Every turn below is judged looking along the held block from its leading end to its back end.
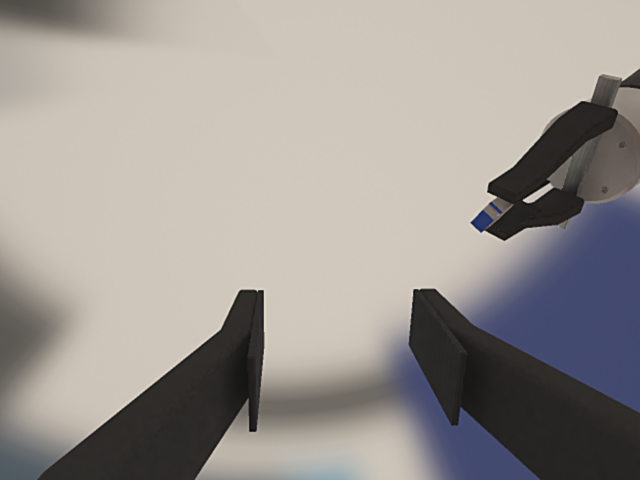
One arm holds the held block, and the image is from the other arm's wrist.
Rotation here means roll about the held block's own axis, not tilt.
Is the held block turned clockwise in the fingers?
yes
